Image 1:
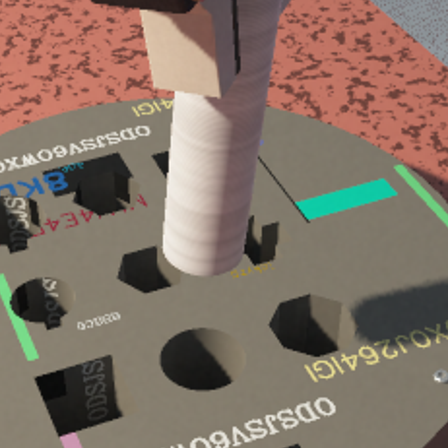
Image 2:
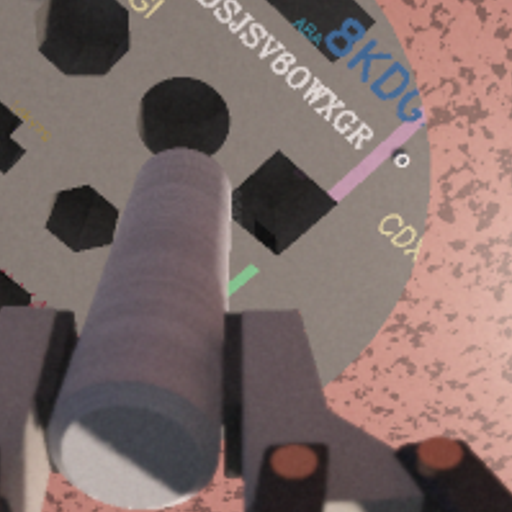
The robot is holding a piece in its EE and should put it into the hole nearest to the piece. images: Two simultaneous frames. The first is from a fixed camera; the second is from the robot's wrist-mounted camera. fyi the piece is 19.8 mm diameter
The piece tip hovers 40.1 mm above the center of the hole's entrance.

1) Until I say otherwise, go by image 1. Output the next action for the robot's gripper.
Swing the piece's back end 4.9° to the left, pivoting on its tip. Shift the piece 2.6 mm further from the camera. Then push it straight in.
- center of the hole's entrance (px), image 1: [202, 358]
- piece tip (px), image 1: [202, 253]
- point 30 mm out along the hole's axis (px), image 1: [202, 277]
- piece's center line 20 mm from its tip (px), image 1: [209, 190]
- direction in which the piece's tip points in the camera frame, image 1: [-0.05, 0.69, 0.72]
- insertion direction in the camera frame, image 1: [0.04, 0.71, 0.70]
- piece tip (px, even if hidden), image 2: [183, 190]
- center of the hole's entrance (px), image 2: [182, 121]
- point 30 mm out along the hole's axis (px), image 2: [174, 173]
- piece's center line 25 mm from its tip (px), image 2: [172, 243]
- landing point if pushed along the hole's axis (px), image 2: [192, 117]
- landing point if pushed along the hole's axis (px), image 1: [202, 365]
